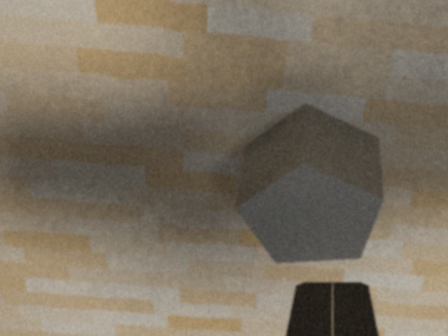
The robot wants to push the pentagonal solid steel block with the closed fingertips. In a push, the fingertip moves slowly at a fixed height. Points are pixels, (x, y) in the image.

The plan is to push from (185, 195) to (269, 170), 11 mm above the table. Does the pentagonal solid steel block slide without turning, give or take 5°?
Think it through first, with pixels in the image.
In the image, it goes mostly right.
The center of mass is at (312, 188). Projected to the push's height, it's at (312, 182).
The push's line passes above the center of mass.
Pushing right, above the center of mass, turns it clockwise.
Answer: No
